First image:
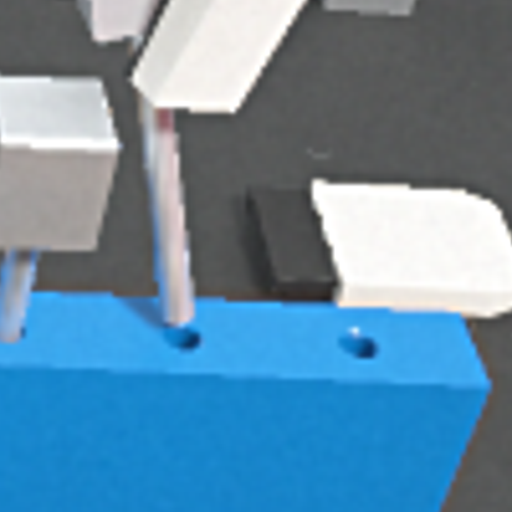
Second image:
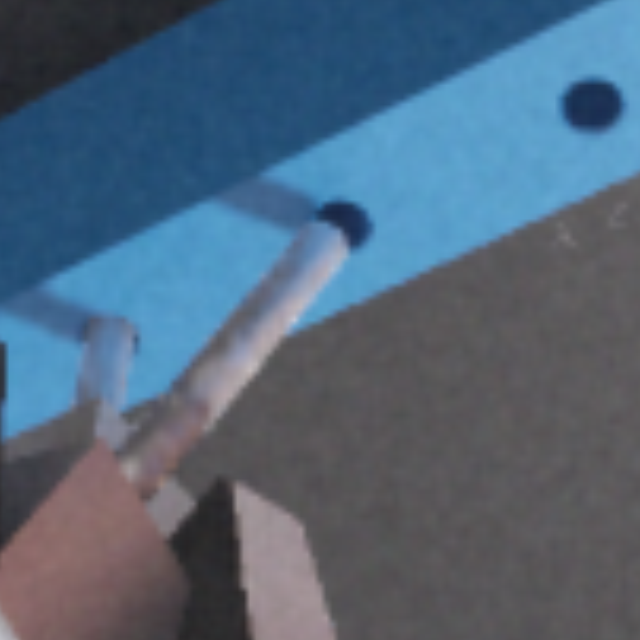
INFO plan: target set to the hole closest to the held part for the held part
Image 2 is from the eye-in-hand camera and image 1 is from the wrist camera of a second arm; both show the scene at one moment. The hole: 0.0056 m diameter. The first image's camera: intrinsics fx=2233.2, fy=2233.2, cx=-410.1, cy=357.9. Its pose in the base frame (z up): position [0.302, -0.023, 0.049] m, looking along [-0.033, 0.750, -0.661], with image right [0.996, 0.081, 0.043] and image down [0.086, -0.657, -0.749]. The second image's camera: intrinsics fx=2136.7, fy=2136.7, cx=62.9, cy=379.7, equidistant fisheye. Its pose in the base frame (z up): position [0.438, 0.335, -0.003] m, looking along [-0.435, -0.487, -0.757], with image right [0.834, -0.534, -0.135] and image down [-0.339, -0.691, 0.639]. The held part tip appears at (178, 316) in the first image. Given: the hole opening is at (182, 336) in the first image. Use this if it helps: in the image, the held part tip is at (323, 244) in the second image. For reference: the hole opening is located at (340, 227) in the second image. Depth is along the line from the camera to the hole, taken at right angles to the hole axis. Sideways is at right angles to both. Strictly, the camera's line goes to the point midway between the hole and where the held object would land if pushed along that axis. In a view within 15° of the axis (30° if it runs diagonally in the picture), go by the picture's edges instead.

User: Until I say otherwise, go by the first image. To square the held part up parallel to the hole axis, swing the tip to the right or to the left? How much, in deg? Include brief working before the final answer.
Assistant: Tip at (178, 316)
30 mm back along its center line: (157, 129)
If it were straight, that would be at (224, 152)
The difference has a component of 71.5 px to the left
At about 7.29 px/mm, that's 71.5 / 7.29 = 9.8 mm
Its rear end leans asin(9.8 / 30) = 19° that way, so its tip points to the right
Answer: left, 19 deg

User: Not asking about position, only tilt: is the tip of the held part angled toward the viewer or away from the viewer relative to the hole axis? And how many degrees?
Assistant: toward, 9 deg

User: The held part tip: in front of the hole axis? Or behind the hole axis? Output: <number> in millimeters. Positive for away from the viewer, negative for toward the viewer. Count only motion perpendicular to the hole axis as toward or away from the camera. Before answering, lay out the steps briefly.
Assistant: The first image: tip at (178, 316), hole at (182, 336)
The second image: tip at (323, 244), hole at (340, 227)
Let g be the gap along the axis, d the offset away from the first image's camera, and s the offset to the right in the first image
s ≈ -1.4 mm
In the first image it looks 2.6 mm out along the axis: 0.78 g + 0.62 d = 2.6
In the second image it looks 1.6 mm out along the axis: 0.58 g - 0.79 d - 0.2 s = 1.6
Solving: g = 2.9 mm, d = 0.5 mm
Answer: +0.5
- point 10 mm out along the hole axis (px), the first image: (197, 284)
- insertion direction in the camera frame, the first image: [-0.04, 0.75, 0.66]
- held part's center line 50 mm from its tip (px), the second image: (60, 561)
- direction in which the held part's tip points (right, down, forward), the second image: [0.48, -0.52, 0.71]
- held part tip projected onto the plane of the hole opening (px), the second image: (324, 225)
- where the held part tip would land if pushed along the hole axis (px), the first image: (173, 332)
